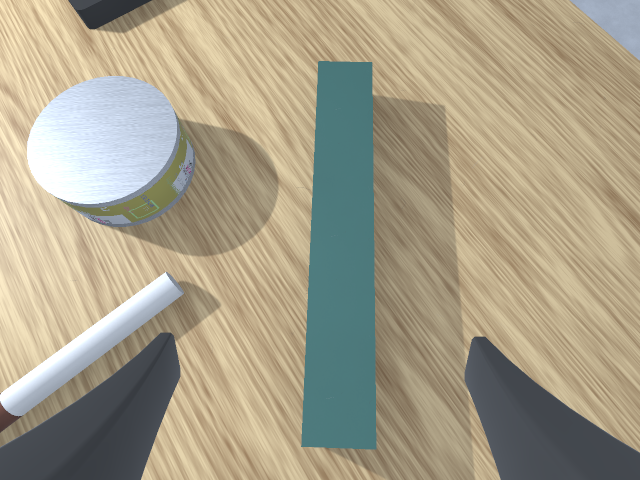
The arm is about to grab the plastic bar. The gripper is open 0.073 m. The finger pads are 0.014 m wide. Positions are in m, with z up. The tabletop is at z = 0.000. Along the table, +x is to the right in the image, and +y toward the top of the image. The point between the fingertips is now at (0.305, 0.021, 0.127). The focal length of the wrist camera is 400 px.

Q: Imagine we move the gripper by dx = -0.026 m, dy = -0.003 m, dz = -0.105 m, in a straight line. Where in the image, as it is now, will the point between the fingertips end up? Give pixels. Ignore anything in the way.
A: (270, 372)

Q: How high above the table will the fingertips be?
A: 0.022 m

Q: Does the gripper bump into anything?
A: Yes.

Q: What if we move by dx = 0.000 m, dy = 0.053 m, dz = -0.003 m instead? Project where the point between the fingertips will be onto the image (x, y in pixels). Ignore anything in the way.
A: (321, 173)

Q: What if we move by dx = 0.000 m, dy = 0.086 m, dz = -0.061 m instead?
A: (322, 169)
